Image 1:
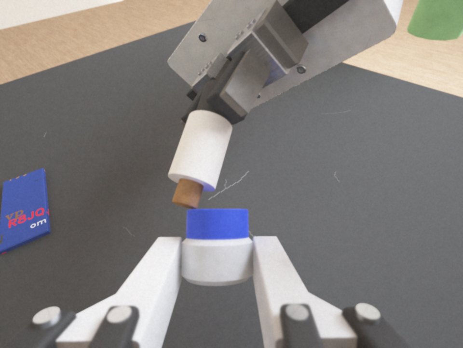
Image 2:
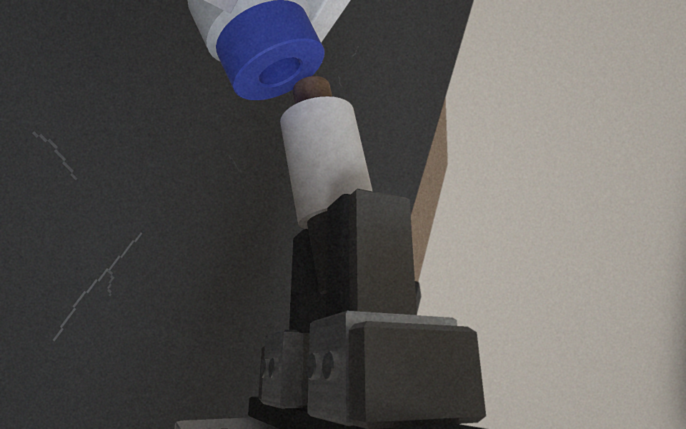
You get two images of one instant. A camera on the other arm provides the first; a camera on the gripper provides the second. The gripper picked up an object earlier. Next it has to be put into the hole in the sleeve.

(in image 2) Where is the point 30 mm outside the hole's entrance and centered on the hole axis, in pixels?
(333, 181)
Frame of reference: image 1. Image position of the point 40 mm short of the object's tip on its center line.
(211, 119)
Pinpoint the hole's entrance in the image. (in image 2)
(280, 73)
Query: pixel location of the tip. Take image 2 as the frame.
(311, 87)
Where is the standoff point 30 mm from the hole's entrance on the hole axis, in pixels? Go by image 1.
(217, 136)
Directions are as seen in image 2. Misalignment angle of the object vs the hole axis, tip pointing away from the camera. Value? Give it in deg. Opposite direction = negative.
11
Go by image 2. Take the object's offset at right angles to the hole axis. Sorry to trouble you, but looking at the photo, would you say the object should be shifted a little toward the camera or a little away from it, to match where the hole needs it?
toward
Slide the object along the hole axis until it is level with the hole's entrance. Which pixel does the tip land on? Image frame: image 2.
(308, 82)
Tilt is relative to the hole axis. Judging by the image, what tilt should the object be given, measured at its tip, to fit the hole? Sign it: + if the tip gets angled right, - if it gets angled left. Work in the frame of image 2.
-13°
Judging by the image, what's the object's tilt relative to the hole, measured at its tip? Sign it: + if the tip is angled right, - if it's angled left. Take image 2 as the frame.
13°
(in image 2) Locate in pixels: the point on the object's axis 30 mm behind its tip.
(331, 188)
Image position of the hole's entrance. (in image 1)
(217, 209)
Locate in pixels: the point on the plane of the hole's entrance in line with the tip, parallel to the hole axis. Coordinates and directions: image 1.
(184, 209)
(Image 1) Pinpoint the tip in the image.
(184, 205)
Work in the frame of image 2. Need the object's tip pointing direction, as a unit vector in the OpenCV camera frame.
[-0.20, -0.94, 0.27]
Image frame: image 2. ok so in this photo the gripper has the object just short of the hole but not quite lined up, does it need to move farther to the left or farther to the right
farther to the left
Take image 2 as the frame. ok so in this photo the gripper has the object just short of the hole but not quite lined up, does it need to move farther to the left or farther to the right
farther to the left
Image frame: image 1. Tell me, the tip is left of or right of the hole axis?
Left
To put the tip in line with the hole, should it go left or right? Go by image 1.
Right
